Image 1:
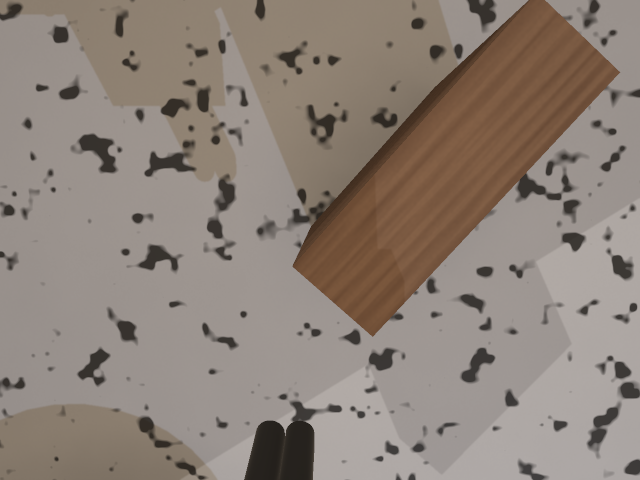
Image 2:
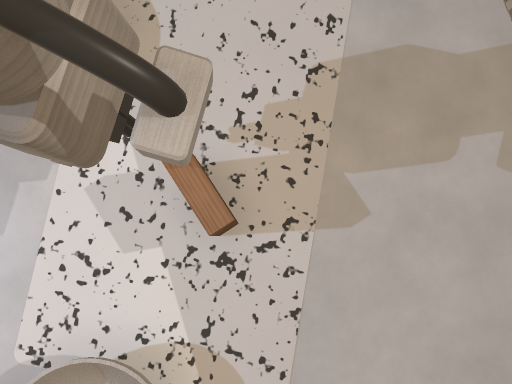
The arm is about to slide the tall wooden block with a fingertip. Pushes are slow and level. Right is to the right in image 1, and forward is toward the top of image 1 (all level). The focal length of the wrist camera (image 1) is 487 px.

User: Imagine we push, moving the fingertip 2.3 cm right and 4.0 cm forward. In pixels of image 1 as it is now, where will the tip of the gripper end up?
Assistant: [377, 281]

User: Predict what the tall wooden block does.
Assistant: It slides along with almost no turn.
